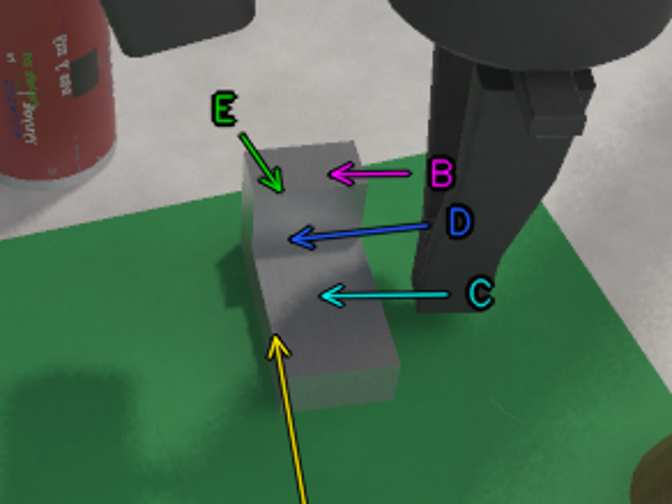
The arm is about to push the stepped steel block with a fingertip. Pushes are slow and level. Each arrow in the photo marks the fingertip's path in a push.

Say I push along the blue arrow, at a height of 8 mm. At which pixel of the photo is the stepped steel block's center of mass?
(311, 270)

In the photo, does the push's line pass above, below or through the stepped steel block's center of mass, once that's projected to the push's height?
Above it

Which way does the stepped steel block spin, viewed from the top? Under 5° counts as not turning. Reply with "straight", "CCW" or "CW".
CCW
